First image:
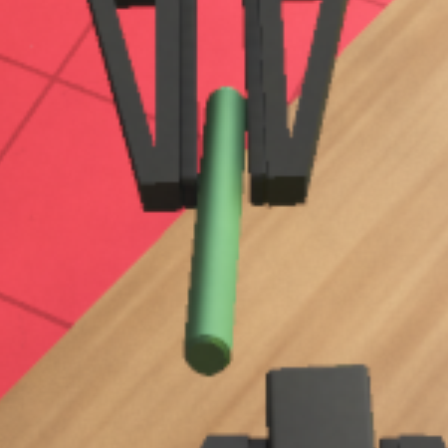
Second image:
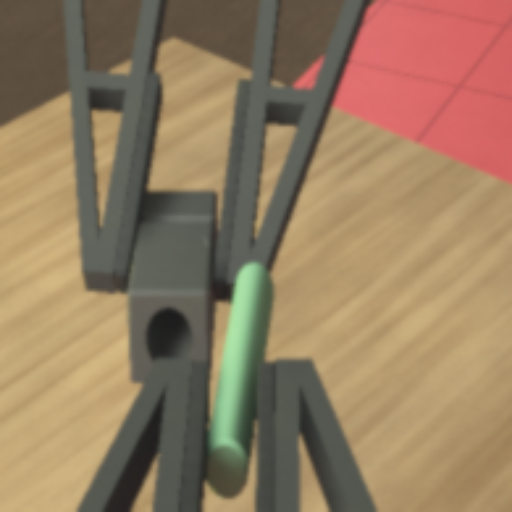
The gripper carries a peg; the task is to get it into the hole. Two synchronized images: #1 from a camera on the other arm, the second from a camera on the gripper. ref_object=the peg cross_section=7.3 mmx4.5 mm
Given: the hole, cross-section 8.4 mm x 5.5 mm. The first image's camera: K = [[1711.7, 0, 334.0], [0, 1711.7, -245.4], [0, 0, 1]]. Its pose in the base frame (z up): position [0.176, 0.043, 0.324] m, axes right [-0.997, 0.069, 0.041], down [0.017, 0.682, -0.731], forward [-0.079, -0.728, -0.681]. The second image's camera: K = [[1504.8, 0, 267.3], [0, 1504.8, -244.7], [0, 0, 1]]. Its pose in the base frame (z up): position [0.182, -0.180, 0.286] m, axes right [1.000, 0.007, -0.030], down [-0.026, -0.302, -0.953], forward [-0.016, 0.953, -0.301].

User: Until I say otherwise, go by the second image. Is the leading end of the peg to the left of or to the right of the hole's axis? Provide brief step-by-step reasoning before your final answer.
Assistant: Tip at (255, 288), hole at (169, 339)
Gap along the axis ≈ 0.6 mm
Pushed straight in, it lands at (255, 284)
Its miss has a component of 82.3 px to the right
Scale that way ≈ 8.66 px/mm
Offset = 82.3 / 8.66 = 9.5 mm
=> right
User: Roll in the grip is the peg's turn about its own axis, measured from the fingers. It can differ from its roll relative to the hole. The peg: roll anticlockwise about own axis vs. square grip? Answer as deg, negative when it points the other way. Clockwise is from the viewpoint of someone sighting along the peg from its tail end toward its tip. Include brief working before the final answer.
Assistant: Across its tip, its midline runs from (240, 287) to (271, 288)
Square in the fingers, that would run from (240, 287) to (271, 288)
So it's rolled about 0°
=> 0
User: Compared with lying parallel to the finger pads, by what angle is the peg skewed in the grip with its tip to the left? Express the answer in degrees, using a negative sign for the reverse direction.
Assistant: -5
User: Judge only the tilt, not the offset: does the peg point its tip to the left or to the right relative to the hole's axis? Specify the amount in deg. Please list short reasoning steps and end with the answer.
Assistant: Tip at (255, 288)
20 mm back along its center line: (235, 412)
If it were straight, that would be at (252, 403)
The difference has a component of 16.3 px to the left
At about 9.83 px/mm, that's 16.3 / 9.83 = 1.7 mm
Its tail end leans asin(1.7 / 20) = 5° that way, so its tip points to the right
=> 5° right
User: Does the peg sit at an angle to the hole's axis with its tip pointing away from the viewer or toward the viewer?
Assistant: toward
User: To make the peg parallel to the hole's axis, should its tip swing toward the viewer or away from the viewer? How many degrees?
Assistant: 4° away
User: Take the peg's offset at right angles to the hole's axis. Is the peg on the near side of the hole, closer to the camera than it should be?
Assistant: Yes
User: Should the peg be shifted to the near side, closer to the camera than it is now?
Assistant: No
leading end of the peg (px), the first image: (207, 359)
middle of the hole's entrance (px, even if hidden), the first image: (316, 392)
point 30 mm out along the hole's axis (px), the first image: (299, 117)
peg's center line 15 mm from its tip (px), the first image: (218, 215)
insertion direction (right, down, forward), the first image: [0.07, 0.72, -0.69]
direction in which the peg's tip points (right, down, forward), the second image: [0.10, -0.30, 0.95]
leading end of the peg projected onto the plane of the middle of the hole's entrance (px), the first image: (207, 366)
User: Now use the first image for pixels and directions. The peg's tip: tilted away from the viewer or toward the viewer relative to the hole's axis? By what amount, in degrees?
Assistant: 3° toward
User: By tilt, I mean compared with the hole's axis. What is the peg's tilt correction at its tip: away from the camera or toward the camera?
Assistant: The tip needs 3° away from the camera.
